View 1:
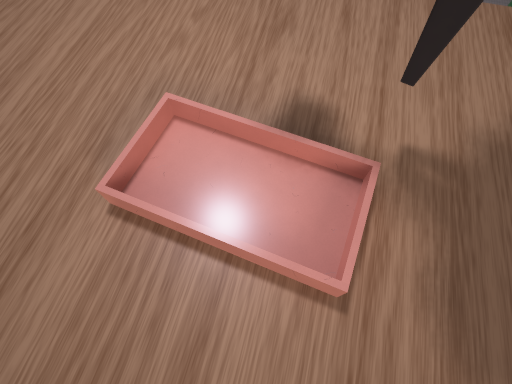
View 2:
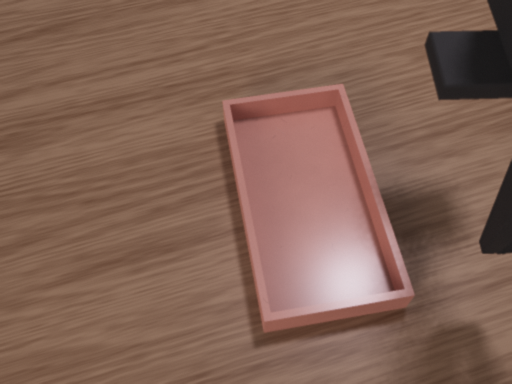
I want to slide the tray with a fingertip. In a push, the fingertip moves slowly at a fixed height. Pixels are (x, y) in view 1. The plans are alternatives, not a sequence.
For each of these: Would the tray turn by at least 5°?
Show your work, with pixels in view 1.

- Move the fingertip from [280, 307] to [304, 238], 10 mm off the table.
Center of mass: [242, 186]
Looking along the push, its line passes 46 mm right of the center of mass.
Pushing on the right turns it counterclockwise.
Answer: Yes.

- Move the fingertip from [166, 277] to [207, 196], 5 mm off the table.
Center of mass: [242, 186]
Looking along the push, its line passes 17 mm left of the center of mass.
Pushing on the left turns it clockwise.
Answer: Yes.

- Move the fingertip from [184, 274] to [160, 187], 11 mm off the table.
Center of mass: [242, 186]
Looking along the push, its line passes 46 mm left of the center of mass.
Pushing on the left turns it clockwise.
Answer: Yes.

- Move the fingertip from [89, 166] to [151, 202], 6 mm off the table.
Center of mass: [242, 186]
Looking along the push, its line passes 36 mm right of the center of mass.
Pushing on the right turns it counterclockwise.
Answer: Yes.

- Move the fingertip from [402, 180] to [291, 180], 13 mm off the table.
Center of mass: [242, 186]
Looking along the push, its line passes 1 mm right of the center of mass.
That leaves almost no lever to turn it.
Answer: No.
